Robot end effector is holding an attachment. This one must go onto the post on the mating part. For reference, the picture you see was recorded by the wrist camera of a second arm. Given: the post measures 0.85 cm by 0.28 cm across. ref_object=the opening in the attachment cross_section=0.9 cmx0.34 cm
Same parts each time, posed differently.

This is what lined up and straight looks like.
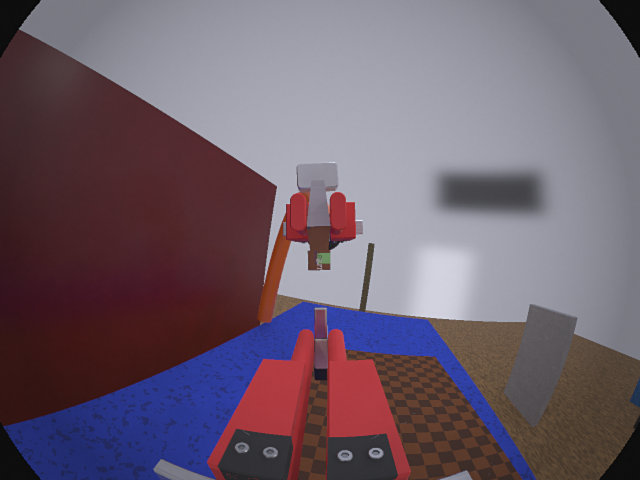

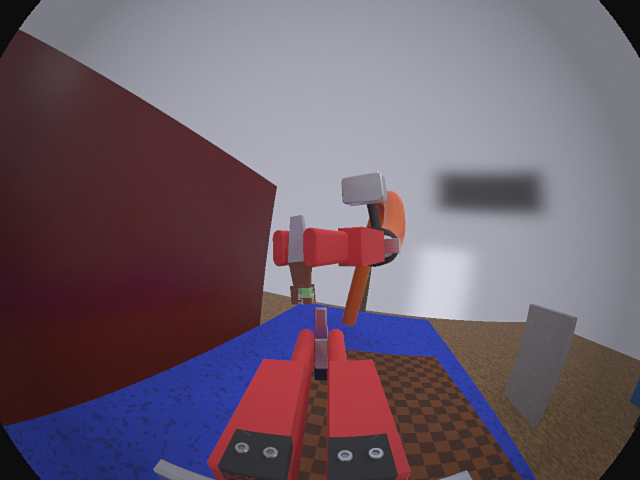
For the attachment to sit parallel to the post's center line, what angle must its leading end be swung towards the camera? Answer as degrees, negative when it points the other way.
-5
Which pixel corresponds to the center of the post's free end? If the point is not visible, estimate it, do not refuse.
(320, 307)
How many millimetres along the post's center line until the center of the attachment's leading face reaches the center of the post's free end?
2.8 mm

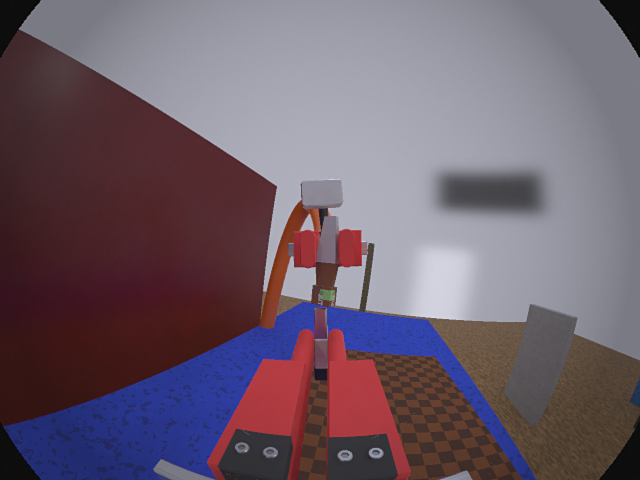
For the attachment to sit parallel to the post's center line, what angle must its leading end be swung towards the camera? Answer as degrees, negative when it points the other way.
-3
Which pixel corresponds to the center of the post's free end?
(320, 307)
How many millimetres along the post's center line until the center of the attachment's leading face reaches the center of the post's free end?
2.0 mm

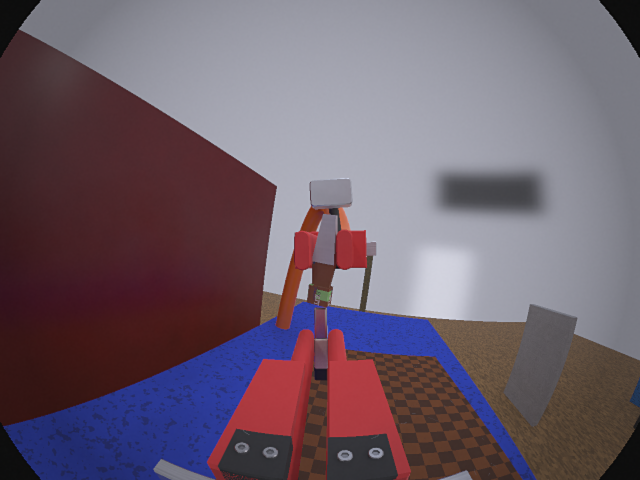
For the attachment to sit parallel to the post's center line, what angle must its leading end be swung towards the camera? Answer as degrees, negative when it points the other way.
7
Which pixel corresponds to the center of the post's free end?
(320, 307)
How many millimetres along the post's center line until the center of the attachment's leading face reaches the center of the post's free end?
2.5 mm

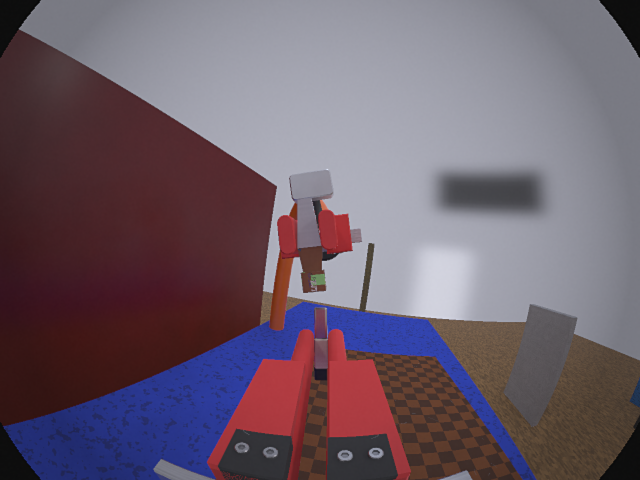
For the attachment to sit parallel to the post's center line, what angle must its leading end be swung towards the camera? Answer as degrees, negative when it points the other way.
0
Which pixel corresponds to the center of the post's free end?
(320, 307)
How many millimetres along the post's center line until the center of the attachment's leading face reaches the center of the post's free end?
12.1 mm

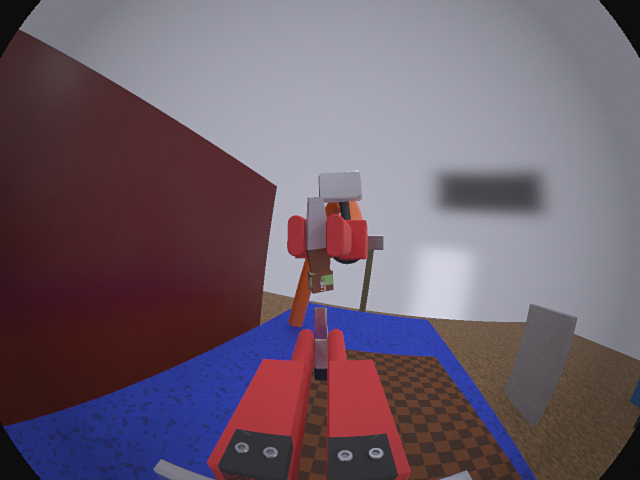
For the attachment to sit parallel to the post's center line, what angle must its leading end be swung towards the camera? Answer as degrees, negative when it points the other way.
13
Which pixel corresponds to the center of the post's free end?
(320, 307)
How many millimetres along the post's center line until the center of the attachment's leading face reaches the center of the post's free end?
12.2 mm

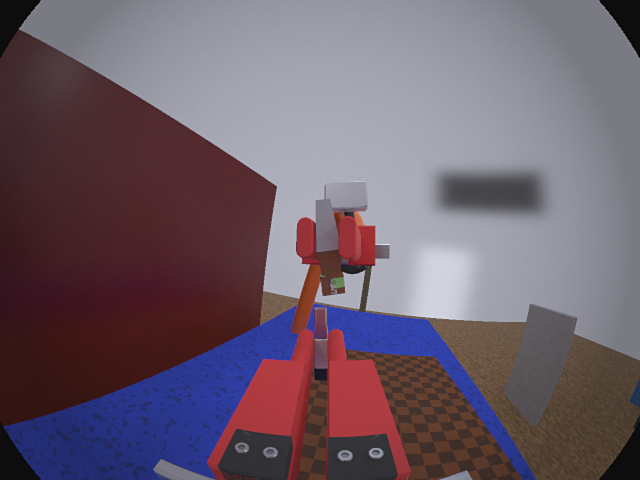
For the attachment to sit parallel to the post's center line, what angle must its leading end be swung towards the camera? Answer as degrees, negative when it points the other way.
10
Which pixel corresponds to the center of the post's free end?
(320, 307)
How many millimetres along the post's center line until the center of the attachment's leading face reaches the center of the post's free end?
10.6 mm

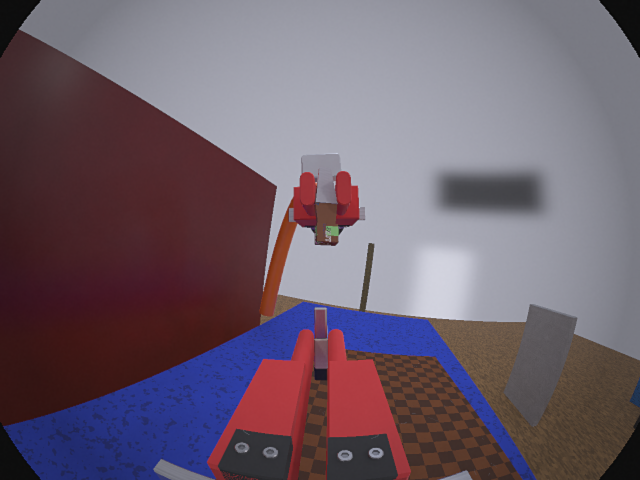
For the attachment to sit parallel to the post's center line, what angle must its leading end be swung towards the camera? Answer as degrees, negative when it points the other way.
-15
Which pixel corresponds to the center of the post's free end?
(320, 307)
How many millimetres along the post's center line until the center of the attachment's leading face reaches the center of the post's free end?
41.1 mm
